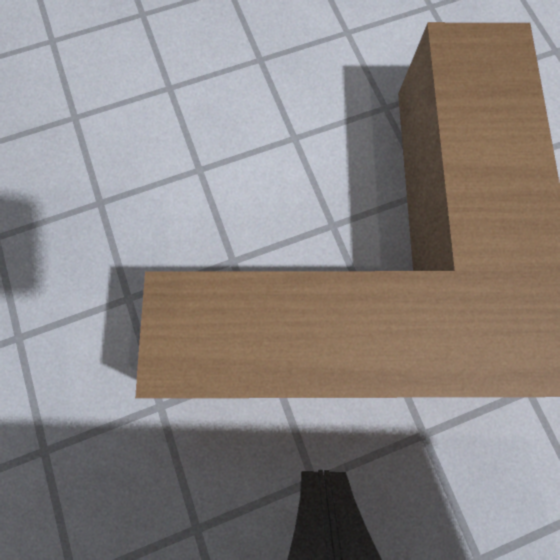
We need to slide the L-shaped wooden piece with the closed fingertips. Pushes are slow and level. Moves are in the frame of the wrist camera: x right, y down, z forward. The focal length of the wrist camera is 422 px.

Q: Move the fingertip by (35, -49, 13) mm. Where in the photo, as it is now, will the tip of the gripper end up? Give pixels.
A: (459, 268)

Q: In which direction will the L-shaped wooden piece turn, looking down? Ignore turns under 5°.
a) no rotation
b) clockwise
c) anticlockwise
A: c

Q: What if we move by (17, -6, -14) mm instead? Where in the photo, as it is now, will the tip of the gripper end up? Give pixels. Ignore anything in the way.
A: (424, 499)

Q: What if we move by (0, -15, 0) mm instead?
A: (321, 424)

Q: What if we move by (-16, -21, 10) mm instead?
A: (250, 385)
